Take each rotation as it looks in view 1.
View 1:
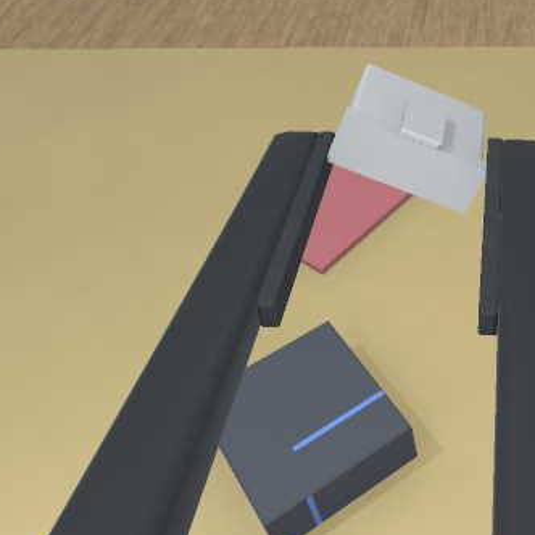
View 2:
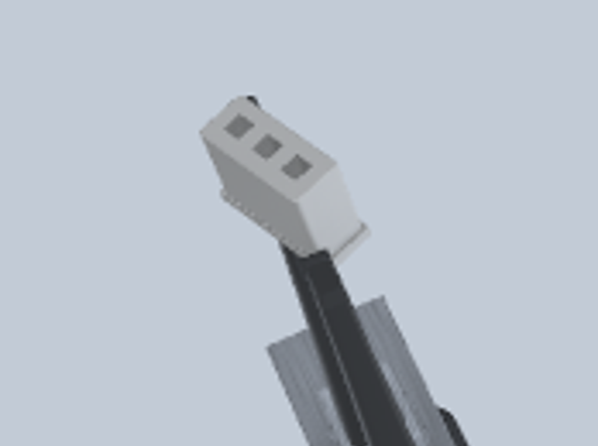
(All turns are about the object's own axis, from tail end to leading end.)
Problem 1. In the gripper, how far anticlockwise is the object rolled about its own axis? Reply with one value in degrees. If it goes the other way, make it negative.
-24

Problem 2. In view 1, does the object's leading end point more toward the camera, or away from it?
away
